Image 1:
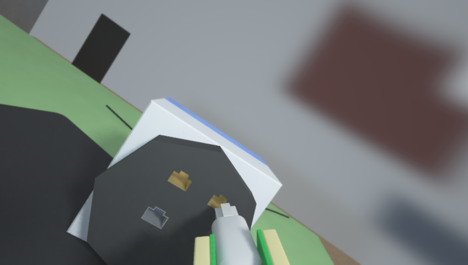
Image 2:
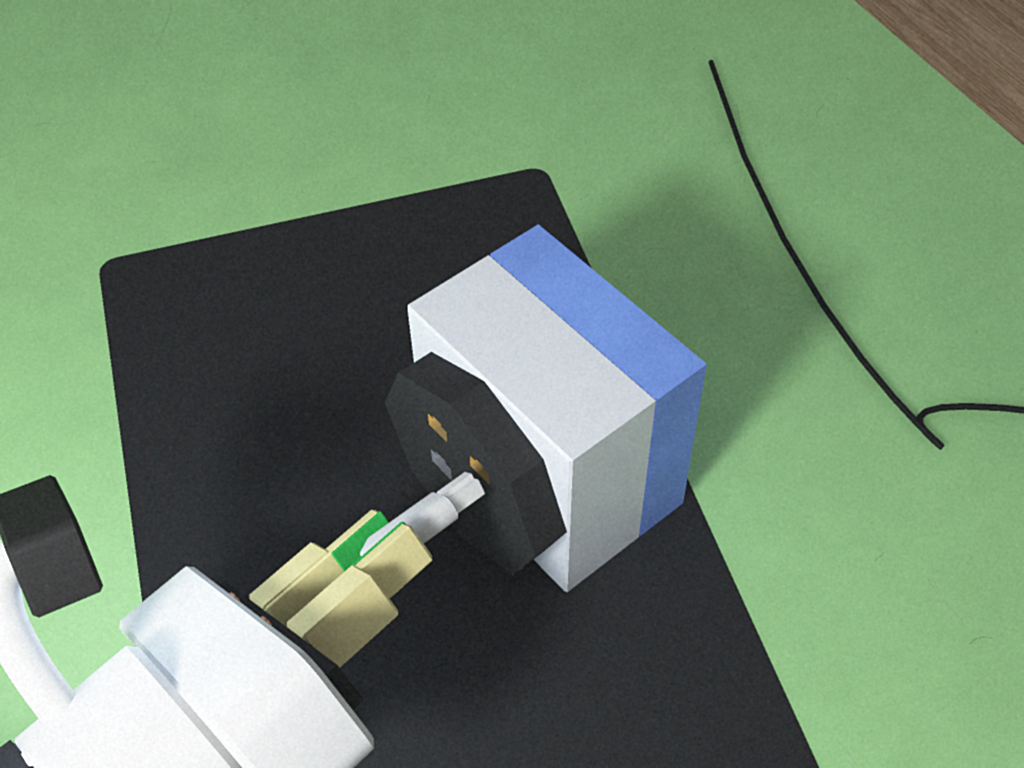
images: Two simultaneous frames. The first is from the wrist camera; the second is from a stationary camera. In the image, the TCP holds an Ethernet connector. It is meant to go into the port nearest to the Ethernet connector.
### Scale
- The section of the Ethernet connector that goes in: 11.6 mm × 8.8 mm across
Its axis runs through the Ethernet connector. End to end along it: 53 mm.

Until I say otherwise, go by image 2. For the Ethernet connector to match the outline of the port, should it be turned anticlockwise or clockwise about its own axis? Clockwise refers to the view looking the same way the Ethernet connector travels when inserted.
Clockwise
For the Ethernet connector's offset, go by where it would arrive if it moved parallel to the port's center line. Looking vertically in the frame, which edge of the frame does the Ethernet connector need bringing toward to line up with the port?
The top edge
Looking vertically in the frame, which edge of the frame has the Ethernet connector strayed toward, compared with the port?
The bottom edge
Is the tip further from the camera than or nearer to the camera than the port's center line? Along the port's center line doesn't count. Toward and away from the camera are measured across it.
Nearer
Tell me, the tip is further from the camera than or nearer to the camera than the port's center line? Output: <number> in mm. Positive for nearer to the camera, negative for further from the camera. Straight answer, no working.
+2
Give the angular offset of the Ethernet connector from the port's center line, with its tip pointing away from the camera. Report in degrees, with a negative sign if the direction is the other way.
+4
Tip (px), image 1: (225, 212)
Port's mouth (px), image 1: (219, 204)
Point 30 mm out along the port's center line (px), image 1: (221, 233)
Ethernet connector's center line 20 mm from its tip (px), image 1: (230, 231)
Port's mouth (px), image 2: (479, 470)
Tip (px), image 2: (474, 484)
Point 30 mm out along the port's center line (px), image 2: (419, 511)
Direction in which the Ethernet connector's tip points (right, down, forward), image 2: [0.74, -0.51, 0.44]
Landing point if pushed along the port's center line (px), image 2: (485, 476)
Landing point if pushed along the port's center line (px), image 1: (224, 207)
